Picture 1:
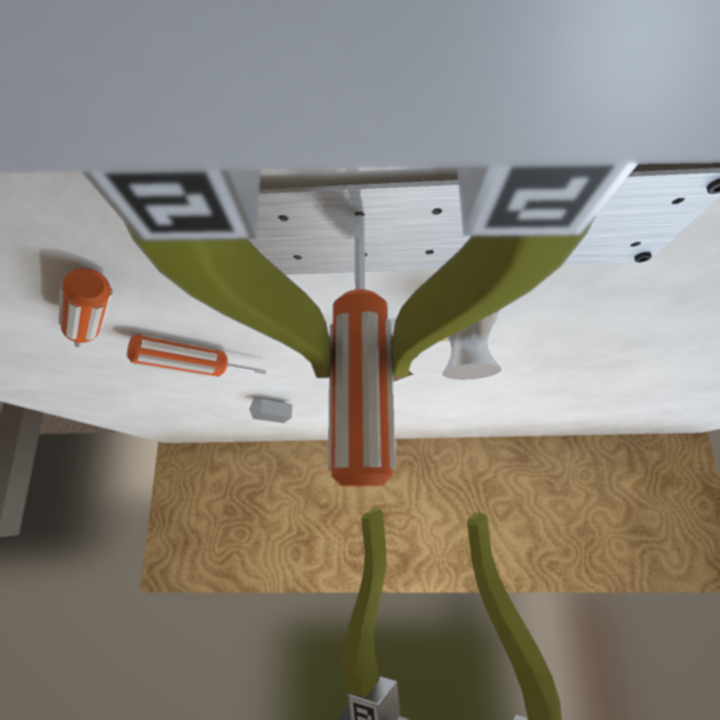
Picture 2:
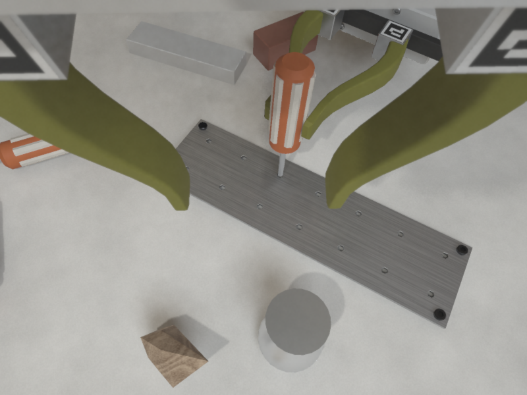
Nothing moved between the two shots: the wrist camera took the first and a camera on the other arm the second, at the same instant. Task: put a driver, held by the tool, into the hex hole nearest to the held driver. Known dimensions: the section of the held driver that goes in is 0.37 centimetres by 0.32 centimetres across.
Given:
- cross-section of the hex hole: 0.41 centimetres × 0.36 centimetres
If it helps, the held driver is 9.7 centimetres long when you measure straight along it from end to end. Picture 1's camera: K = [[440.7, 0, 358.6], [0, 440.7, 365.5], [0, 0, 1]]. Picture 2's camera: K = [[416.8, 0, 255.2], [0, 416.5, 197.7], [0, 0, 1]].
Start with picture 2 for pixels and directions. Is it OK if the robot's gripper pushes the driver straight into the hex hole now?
Yes. It's lined up and straight, so guide it straight in.
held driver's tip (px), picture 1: (359, 217)
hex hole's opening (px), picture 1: (359, 214)
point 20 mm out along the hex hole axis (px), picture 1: (359, 262)
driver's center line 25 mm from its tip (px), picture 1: (359, 277)
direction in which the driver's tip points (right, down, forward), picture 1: [-0.01, -0.95, 0.30]
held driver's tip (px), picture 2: (280, 174)
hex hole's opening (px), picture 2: (280, 175)
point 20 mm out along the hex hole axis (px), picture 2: (282, 158)
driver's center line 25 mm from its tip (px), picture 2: (283, 152)
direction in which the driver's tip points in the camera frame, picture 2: [-0.03, 0.51, 0.86]
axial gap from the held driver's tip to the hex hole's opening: 1.3 mm
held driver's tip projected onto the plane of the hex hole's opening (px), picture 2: (280, 175)
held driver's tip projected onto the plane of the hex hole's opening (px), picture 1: (359, 215)
